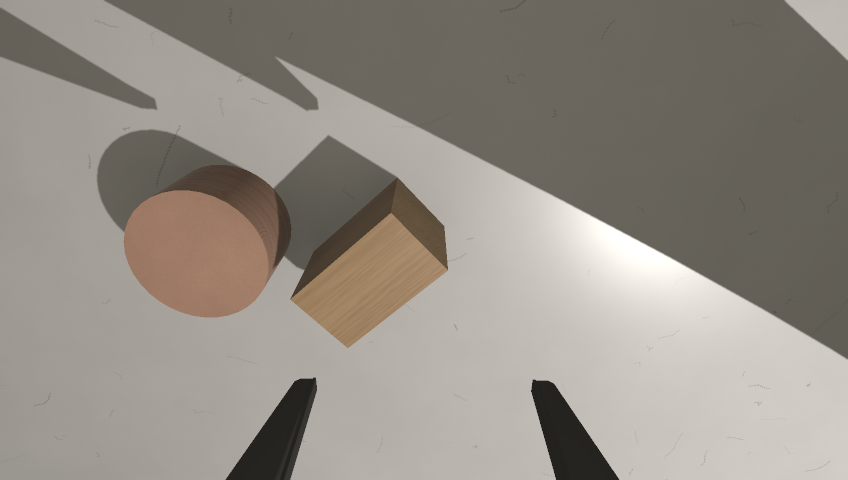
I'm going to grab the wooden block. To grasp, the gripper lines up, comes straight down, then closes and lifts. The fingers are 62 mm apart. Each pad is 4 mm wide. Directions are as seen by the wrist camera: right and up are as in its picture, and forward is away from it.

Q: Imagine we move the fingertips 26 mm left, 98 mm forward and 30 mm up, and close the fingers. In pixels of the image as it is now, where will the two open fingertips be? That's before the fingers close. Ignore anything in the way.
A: [309, 262] and [435, 263]

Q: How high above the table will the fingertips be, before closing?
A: 28 mm

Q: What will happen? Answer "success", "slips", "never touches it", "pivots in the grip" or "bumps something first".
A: success

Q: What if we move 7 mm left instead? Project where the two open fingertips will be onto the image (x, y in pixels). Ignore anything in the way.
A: [292, 383] and [506, 385]

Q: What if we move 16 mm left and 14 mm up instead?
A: [262, 334] and [477, 336]
